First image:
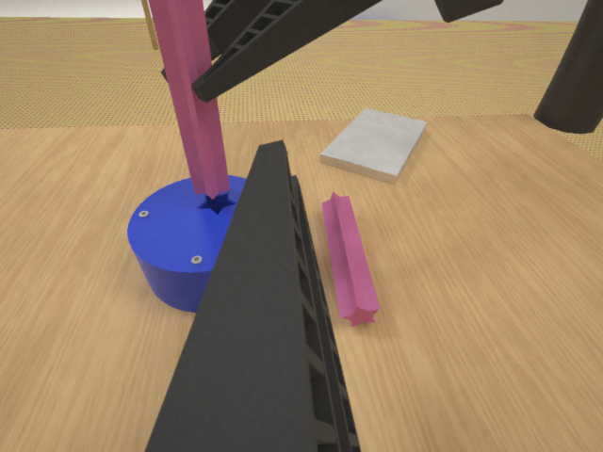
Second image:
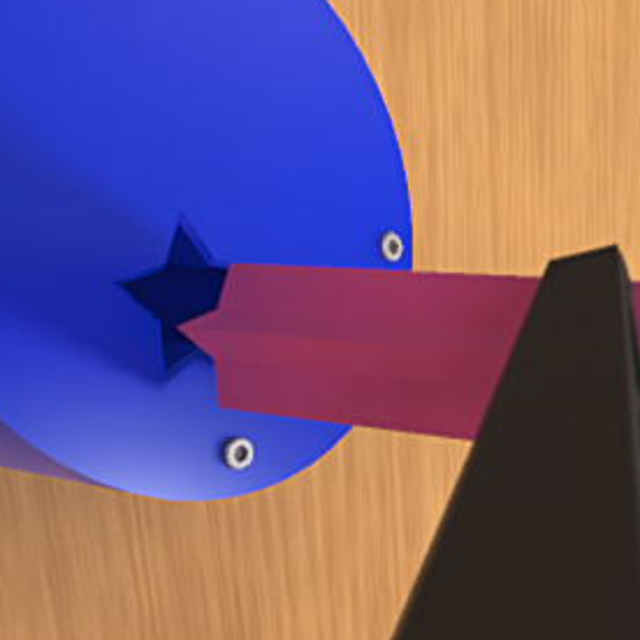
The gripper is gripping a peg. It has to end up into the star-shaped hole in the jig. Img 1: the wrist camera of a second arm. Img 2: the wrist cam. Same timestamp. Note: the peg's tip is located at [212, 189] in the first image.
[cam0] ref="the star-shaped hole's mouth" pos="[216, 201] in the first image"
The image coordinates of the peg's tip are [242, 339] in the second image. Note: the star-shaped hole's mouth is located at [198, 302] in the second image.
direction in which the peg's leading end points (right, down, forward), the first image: [-0.03, 0.73, 0.68]
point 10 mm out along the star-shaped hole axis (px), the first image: [214, 189]
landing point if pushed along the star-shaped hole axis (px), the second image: [213, 336]
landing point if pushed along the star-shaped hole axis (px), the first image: [214, 197]
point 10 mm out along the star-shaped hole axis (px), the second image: [243, 305]

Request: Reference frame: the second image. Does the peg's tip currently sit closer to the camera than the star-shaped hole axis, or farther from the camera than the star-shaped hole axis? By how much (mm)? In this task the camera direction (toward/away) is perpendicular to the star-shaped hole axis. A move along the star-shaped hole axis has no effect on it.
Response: 2.9 mm farther
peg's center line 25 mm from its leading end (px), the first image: [206, 155]
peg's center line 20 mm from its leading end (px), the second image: [336, 347]

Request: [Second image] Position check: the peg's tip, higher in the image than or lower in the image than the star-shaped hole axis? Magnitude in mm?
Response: 5.2 mm lower
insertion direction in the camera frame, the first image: [-0.03, 0.74, 0.68]
